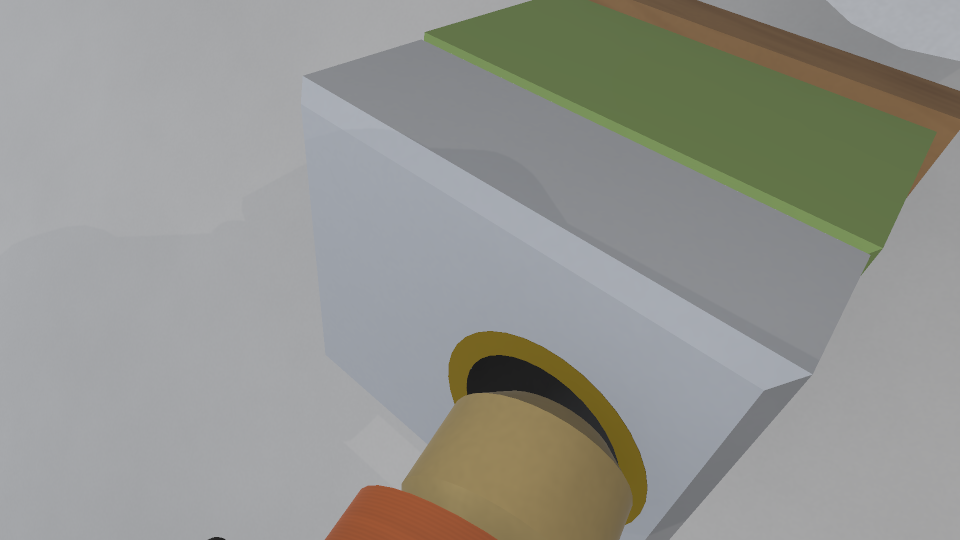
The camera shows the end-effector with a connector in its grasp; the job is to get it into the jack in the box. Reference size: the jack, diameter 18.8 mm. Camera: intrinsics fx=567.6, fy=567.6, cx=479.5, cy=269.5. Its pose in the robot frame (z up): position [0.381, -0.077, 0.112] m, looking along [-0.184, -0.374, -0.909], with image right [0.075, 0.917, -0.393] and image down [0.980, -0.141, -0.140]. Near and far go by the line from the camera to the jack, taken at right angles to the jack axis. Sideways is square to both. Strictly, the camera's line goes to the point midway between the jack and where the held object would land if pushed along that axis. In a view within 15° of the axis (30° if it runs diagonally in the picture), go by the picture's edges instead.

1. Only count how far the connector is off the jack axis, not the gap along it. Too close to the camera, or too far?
Too close.
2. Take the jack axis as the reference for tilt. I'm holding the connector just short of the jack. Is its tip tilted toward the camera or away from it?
Toward the camera.
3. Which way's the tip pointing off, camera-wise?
Toward the camera.
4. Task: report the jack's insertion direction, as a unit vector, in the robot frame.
[-0.52, 0.42, -0.74]
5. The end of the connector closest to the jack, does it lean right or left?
It leans left.
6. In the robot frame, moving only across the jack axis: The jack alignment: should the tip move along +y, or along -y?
-y
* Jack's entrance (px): (536, 432)
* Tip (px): (548, 436)
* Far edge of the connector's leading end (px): (528, 456)
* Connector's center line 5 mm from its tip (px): (525, 481)
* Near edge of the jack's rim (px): (572, 390)
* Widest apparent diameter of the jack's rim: 192 px
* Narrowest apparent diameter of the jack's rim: 98 px
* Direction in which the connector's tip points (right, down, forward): [0.49, -0.63, 0.60]
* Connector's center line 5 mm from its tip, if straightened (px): (517, 472)
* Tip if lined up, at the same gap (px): (527, 442)
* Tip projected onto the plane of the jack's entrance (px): (557, 426)
